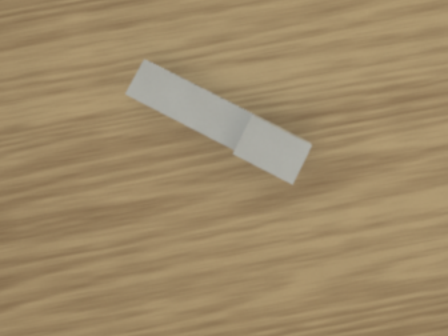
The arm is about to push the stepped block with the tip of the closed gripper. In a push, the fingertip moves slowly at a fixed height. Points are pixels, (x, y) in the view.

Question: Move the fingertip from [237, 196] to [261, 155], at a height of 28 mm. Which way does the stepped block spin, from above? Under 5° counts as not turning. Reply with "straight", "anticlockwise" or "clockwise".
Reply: anticlockwise
